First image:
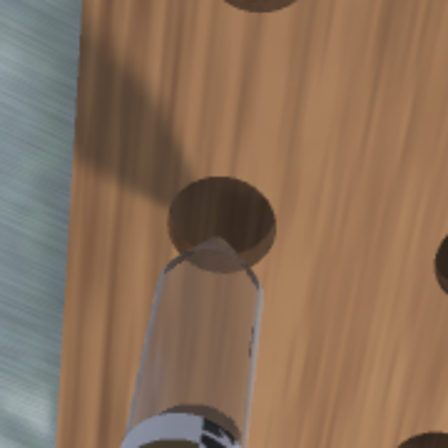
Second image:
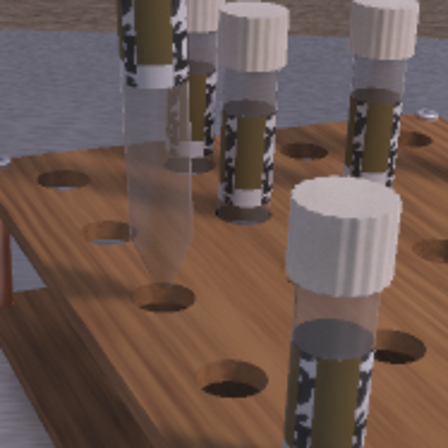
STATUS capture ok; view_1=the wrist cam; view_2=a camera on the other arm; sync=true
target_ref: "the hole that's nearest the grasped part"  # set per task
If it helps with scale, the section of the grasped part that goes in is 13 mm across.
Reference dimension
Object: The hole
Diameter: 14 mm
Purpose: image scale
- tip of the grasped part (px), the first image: (217, 248)
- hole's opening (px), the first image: (222, 225)
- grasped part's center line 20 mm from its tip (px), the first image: (203, 333)
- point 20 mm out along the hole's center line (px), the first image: (220, 307)
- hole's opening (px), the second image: (163, 297)
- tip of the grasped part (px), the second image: (163, 285)
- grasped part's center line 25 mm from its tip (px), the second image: (159, 175)
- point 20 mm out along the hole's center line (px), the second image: (164, 210)
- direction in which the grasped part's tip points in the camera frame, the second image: [0.00, 0.88, 0.48]
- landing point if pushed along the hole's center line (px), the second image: (163, 300)
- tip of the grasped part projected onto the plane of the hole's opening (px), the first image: (217, 234)
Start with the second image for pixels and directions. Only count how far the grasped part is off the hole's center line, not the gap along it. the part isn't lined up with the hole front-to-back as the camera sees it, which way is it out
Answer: forward, toward the camera
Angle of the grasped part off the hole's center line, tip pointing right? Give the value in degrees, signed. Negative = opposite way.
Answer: 3
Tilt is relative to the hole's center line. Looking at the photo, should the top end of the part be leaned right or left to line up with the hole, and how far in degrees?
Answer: Right, 3°
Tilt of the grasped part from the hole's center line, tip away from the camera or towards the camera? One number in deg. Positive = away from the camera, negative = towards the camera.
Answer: 2
